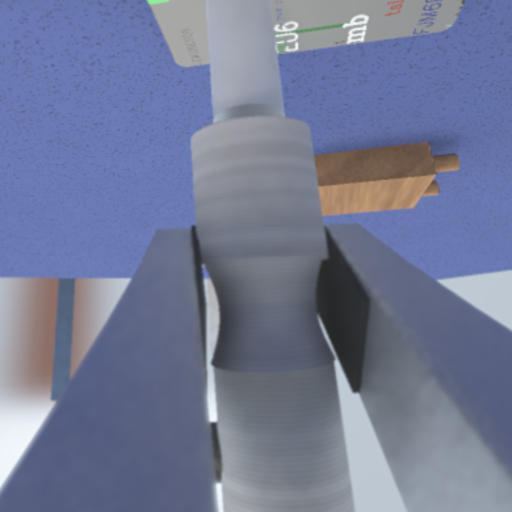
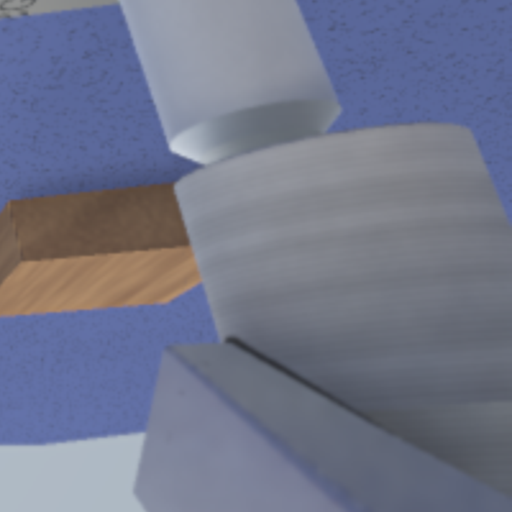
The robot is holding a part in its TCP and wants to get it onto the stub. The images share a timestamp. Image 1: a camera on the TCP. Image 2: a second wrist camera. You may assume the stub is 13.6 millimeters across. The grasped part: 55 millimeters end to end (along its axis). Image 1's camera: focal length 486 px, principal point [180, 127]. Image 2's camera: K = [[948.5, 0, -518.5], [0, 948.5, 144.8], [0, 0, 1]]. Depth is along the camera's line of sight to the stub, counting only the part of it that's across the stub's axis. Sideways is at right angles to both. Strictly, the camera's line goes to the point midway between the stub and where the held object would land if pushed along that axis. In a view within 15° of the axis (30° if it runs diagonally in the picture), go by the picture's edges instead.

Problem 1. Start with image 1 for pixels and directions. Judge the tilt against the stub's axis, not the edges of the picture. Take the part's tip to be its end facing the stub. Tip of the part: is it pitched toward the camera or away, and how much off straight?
Toward, 4°
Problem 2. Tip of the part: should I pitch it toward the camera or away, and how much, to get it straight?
Away, 4°
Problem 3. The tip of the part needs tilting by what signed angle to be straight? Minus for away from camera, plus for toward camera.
-4°
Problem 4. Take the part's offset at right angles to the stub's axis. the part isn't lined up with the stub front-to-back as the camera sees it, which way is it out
forward, toward the camera
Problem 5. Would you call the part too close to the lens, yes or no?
Yes
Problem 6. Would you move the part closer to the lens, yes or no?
No
